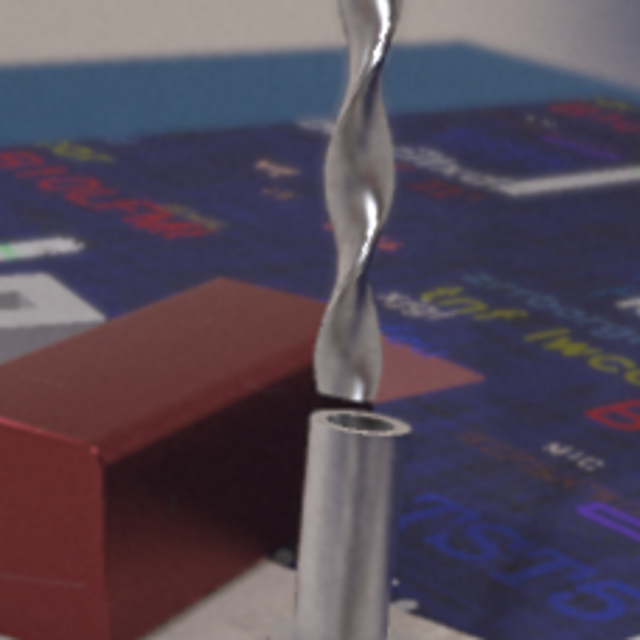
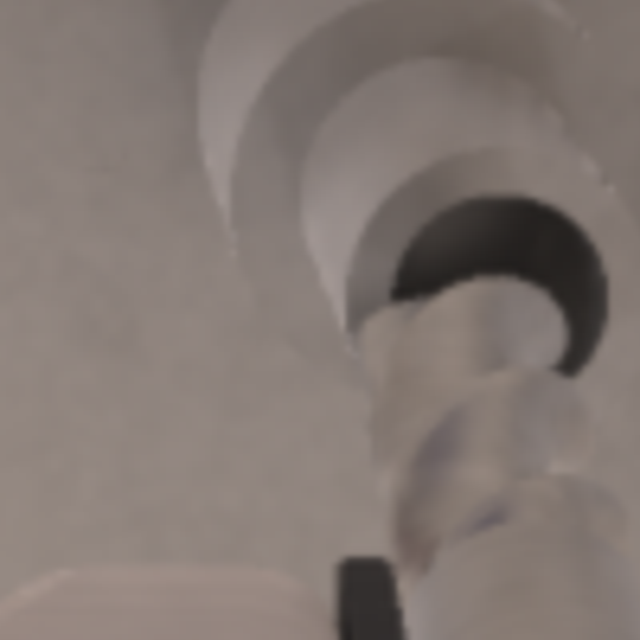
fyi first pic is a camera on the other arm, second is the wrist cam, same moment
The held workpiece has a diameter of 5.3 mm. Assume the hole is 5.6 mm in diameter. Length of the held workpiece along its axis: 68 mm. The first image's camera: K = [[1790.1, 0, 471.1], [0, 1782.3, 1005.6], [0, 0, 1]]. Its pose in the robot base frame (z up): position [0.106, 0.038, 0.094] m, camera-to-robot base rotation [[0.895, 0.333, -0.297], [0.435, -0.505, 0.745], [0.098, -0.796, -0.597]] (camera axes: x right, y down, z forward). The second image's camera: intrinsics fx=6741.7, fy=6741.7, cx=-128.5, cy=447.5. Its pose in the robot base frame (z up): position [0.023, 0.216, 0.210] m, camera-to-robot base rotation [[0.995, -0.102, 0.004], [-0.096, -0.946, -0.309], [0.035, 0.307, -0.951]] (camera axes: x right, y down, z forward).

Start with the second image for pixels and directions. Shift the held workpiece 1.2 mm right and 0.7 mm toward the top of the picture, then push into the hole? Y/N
No. Swing the held workpiece's tail end 3° right, pivoting on its leading end. Then make that move, and guide it straight in.
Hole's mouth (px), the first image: (360, 422)
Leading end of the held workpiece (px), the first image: (346, 395)
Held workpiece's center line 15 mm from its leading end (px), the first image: (358, 189)
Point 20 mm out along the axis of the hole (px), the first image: (388, 149)
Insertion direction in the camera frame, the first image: [-0.13, 0.86, 0.49]
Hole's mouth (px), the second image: (500, 301)
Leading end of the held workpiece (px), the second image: (460, 342)
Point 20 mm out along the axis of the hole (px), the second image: (580, 445)
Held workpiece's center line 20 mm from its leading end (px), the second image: (494, 487)
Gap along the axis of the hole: 2.0 mm
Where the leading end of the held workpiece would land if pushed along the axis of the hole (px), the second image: (454, 329)
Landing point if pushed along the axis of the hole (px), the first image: (343, 420)
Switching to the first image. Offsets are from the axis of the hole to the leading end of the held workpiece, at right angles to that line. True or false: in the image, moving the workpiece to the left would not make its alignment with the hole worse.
False
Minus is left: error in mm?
-1.4 mm
